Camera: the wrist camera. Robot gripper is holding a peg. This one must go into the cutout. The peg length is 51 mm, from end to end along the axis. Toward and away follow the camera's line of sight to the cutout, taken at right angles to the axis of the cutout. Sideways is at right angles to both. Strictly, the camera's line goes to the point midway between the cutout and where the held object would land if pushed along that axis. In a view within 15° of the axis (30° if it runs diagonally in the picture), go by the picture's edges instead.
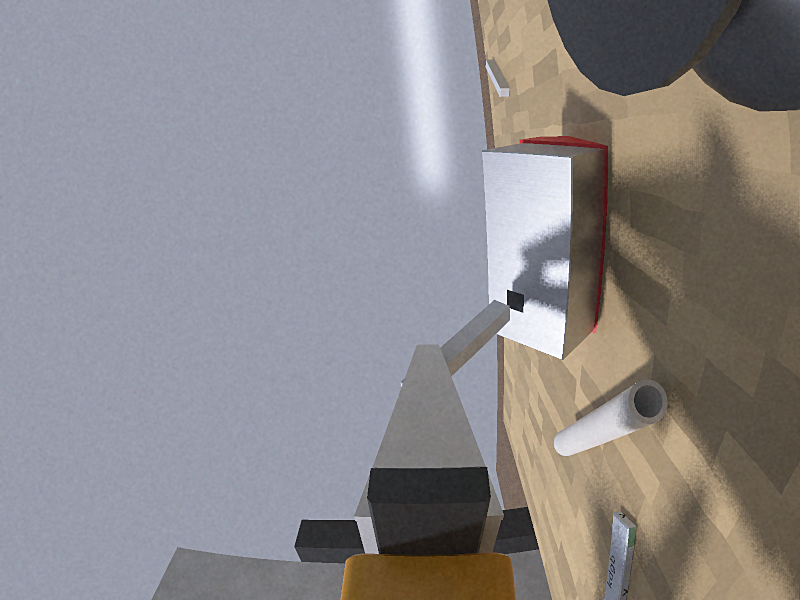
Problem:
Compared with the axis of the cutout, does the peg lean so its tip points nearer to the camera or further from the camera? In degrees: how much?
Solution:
nearer, 7 degrees
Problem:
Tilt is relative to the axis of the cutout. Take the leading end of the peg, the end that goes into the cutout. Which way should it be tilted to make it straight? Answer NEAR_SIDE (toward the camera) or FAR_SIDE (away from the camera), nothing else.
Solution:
FAR_SIDE
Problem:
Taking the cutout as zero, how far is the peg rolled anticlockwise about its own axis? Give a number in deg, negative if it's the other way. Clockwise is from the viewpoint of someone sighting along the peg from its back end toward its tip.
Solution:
-5
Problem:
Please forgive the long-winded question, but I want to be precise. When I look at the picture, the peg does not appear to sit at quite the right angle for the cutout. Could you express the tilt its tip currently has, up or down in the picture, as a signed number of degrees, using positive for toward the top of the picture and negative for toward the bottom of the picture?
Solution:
+8°
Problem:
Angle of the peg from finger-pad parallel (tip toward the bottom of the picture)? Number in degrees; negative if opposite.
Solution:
-11
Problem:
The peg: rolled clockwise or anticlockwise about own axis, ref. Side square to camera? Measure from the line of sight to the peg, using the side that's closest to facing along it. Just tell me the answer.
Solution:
anticlockwise
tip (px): (502, 309)
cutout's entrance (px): (515, 301)
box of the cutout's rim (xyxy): [507, 289, 524, 313]
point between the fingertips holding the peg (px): (428, 366)
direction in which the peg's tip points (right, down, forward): [0.71, -0.53, 0.47]
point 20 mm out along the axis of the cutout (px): (484, 321)
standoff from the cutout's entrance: 8.8 mm
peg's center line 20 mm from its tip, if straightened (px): (469, 331)
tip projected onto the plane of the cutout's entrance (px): (515, 300)
